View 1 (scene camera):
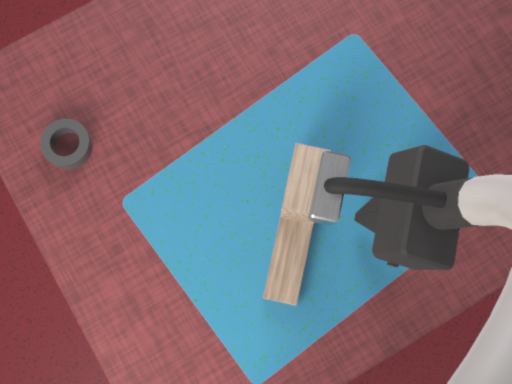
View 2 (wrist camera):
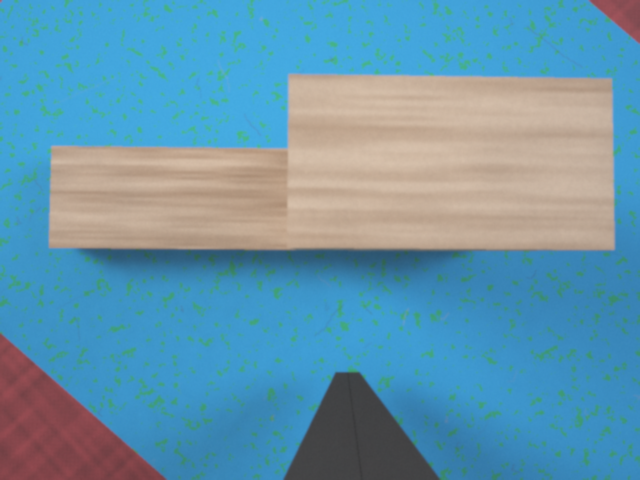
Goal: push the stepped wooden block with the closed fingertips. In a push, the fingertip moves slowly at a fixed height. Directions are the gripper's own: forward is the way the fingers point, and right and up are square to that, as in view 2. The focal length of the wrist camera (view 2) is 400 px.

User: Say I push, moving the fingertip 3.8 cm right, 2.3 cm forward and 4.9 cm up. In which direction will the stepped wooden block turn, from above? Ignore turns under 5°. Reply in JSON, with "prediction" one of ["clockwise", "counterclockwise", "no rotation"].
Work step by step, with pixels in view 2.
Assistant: The push goes from (346, 378) to (458, 220).
In view 2, it goes mostly up.
The center of mass is at (355, 192). Projected to the push's height, it's at (350, 199).
The push's line passes right of the center of mass.
Pushing up, right of the center of mass, turns it counterclockwise.
Answer: {"prediction": "counterclockwise"}
